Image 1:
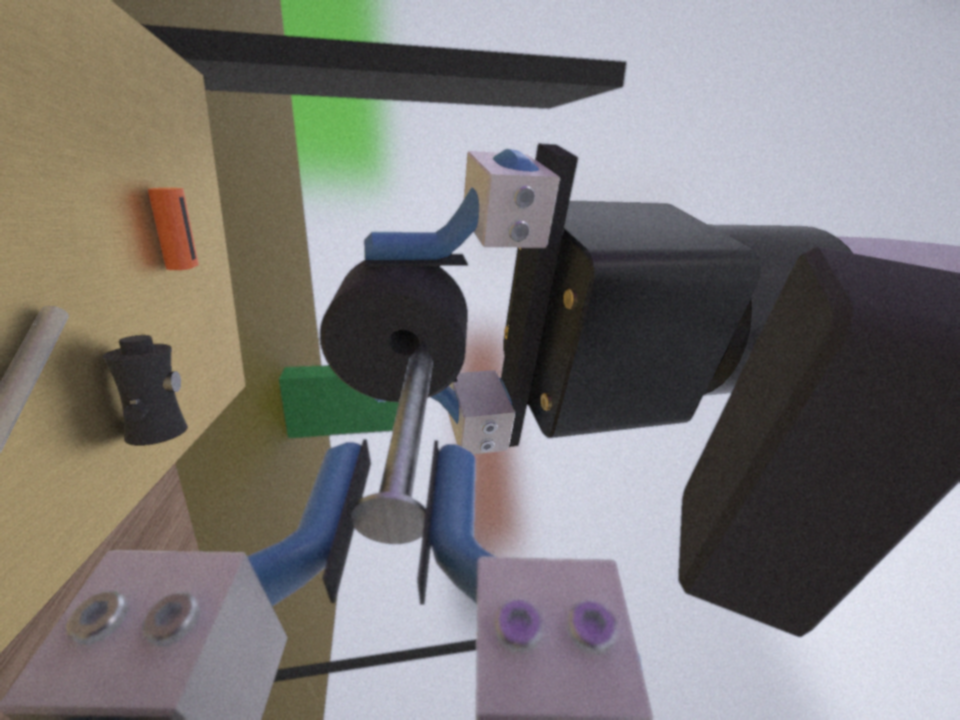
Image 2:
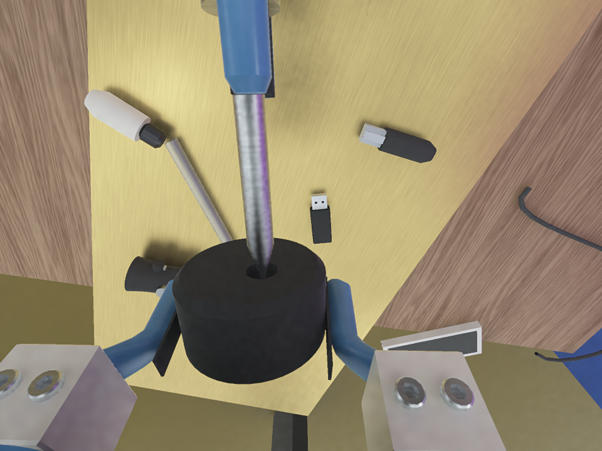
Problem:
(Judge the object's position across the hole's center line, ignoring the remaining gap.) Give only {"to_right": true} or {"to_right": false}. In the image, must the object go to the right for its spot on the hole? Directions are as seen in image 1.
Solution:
{"to_right": false}
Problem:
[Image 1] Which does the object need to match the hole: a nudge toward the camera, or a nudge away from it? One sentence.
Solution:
It needs a nudge away from the camera.
